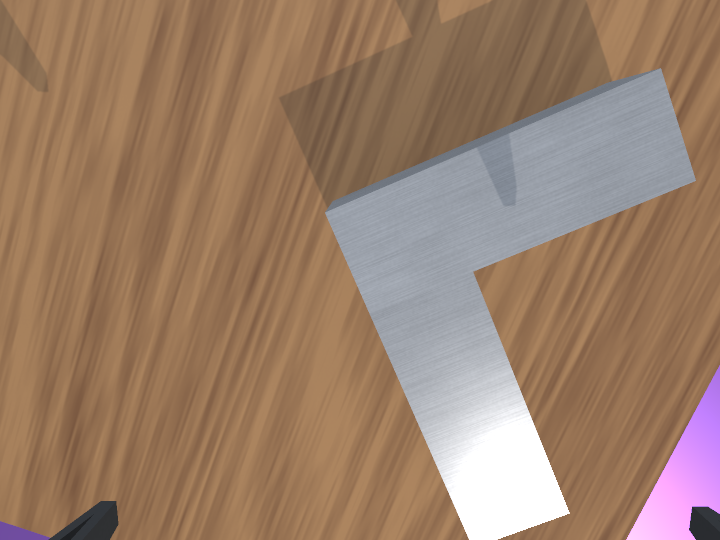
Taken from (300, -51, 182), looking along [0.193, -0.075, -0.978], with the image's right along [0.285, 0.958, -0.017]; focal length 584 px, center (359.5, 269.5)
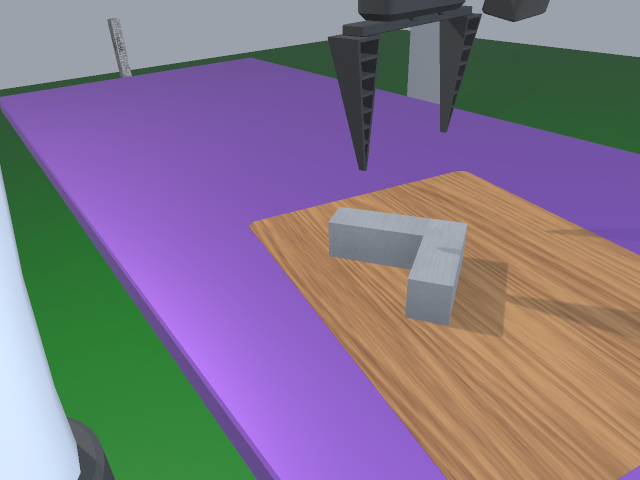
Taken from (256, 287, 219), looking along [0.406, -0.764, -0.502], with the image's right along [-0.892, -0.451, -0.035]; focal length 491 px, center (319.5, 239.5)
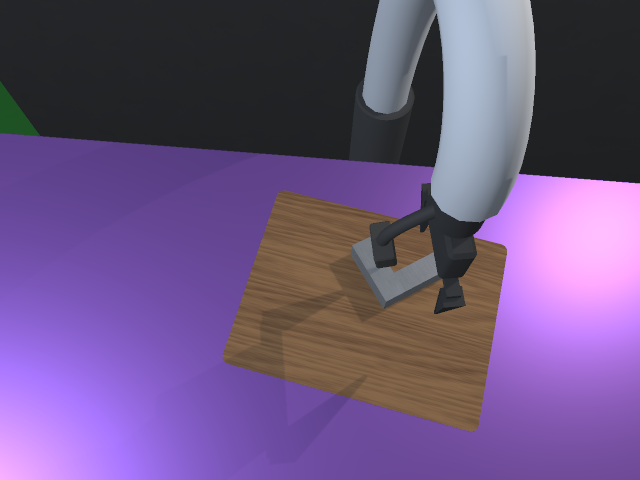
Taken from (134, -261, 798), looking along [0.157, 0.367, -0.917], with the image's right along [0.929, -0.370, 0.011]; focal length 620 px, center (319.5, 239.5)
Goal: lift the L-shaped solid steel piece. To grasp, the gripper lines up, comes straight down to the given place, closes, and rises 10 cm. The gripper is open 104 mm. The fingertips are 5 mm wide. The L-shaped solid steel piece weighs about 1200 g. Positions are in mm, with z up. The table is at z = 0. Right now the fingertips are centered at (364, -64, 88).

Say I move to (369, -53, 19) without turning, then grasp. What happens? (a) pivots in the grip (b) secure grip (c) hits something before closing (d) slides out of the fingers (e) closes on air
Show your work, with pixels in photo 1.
Open fingertips: (256, 377) and (607, 379)
Their height above the table: 19 mm
Way in: clear.
The fingers overlap it by 13 mm from their tips.
Width at the pads: 32 mm
Once gripped, the pads press on it about 15° from head-on.
Weight: about 1200 g
Center of mass: (480, 288), 28 mm horizontally from the middle of where it's gripped
That's more twist than the pads can resist.
Answer: a

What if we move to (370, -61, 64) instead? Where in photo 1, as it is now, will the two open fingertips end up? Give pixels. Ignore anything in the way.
(185, 465) and (652, 468)
